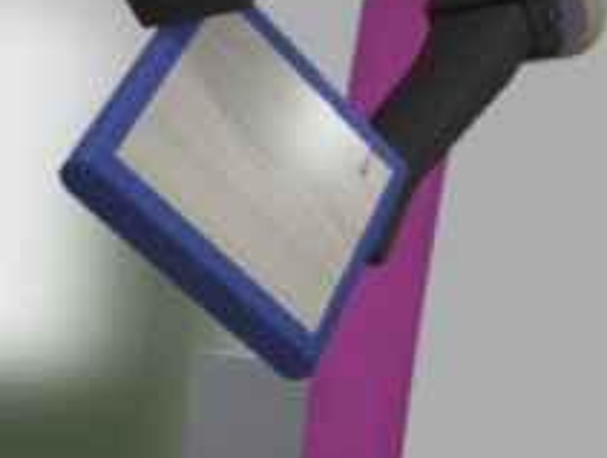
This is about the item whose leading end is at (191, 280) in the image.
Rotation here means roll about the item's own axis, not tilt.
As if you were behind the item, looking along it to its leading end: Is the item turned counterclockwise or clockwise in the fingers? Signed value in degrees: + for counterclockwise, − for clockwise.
-22
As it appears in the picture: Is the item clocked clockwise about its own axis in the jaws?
no
